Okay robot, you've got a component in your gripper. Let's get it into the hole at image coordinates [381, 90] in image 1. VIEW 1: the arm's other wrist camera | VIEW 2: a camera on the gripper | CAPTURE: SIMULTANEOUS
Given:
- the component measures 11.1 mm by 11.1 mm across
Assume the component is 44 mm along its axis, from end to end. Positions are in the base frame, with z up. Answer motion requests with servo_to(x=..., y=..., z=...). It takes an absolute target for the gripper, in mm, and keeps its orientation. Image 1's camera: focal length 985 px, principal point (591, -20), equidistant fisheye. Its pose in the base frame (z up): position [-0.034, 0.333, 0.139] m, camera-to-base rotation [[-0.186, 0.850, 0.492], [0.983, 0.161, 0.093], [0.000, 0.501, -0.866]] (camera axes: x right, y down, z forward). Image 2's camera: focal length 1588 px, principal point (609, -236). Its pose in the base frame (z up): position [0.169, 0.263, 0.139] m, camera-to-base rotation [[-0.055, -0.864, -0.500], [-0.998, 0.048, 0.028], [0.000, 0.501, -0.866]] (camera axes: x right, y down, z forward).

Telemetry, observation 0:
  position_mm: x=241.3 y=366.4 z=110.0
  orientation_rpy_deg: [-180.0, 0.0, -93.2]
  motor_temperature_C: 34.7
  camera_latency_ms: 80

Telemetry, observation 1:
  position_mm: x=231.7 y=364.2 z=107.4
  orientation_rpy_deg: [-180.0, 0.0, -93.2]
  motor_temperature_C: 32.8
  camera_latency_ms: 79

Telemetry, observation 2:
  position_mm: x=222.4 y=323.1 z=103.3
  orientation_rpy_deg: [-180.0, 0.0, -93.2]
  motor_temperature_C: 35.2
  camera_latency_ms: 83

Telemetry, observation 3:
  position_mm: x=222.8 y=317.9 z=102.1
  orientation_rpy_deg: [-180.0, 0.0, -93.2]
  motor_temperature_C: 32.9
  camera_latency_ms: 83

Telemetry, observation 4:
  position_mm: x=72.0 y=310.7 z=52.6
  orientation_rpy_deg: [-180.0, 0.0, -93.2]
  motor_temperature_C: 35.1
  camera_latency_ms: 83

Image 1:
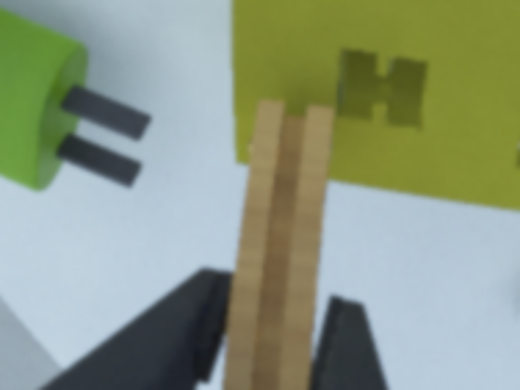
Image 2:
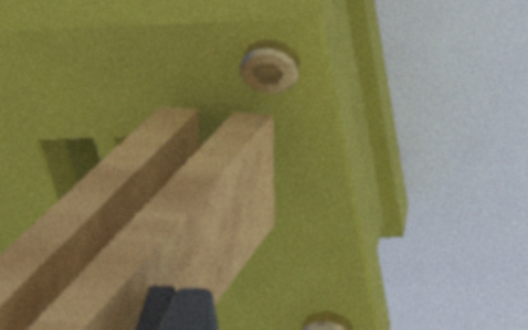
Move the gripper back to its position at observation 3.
servo_to(x=222.8, y=317.9, z=102.1)

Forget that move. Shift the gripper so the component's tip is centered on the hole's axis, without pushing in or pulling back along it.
servo_to(x=66.2, y=322.8, z=52.6)
